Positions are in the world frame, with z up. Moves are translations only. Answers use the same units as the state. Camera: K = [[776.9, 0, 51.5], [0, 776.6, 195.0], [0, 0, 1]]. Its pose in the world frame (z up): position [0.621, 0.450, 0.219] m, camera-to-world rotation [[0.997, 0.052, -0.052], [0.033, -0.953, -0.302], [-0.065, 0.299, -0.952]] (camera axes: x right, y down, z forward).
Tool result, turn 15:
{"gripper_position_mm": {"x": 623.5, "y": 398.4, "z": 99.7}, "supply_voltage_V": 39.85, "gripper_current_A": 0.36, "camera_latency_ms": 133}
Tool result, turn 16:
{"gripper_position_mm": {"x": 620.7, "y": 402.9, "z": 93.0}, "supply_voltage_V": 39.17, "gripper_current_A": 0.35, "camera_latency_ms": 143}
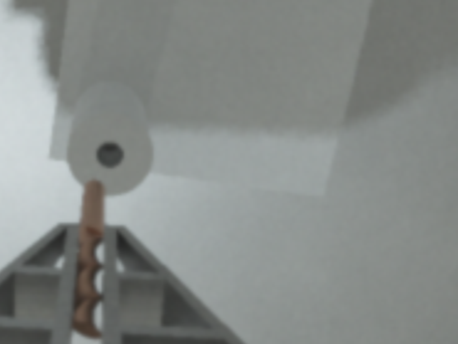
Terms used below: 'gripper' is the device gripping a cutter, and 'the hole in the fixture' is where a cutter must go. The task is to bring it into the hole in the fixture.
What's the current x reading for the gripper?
620.7 mm

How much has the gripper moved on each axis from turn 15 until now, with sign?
{"x": -2.8, "y": 4.5, "z": -6.7}
